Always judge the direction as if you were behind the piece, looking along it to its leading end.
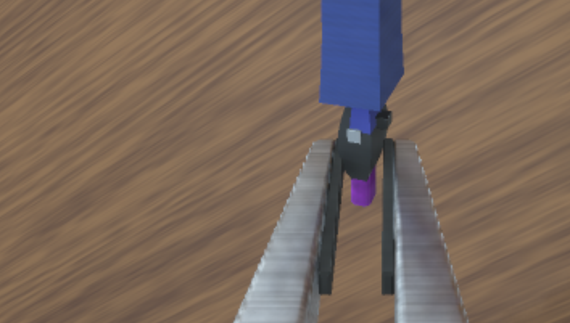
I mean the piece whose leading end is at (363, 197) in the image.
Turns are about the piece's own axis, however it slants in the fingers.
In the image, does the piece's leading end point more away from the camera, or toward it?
away
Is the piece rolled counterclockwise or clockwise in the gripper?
clockwise
